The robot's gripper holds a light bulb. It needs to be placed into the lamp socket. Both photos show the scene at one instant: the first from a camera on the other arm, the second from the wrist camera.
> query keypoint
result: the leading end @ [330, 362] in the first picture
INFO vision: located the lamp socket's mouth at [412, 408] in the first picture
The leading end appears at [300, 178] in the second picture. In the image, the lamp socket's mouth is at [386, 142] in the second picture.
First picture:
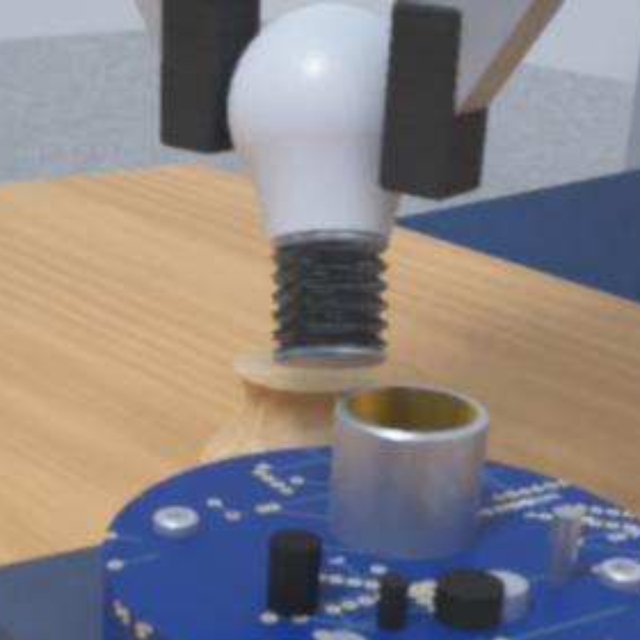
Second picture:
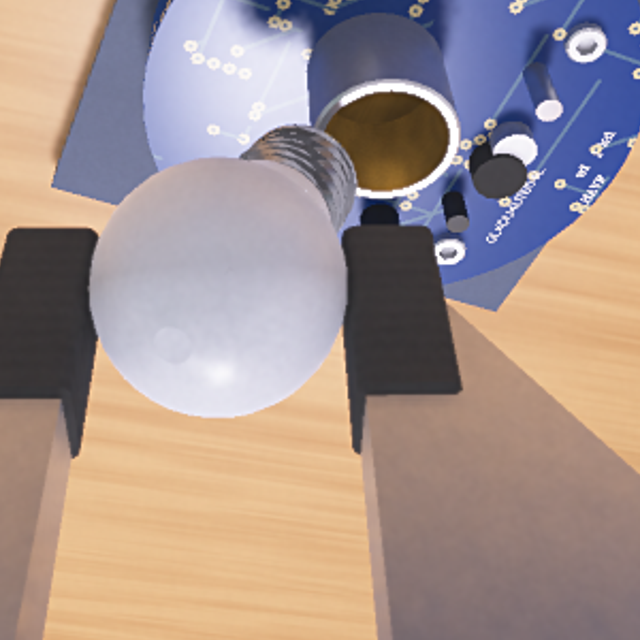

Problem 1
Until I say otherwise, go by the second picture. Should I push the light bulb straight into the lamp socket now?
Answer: No. Swing the light bulb's tail end 15° right and 21° away from the camera, pivoting on its leading end. Shift the light bulb 10.4 mm right and 1.0 mm towards the camera. Then push it straight in.
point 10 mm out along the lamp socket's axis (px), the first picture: [420, 324]
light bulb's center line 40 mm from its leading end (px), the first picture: [328, 15]
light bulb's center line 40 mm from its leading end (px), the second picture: [174, 342]
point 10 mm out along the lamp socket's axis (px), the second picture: [395, 198]
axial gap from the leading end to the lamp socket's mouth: 3.7 mm
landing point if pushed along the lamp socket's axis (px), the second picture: [299, 158]
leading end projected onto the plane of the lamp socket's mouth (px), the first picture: [328, 392]
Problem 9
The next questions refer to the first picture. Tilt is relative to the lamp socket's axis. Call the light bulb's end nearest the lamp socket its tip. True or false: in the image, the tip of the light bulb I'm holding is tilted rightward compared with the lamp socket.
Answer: True
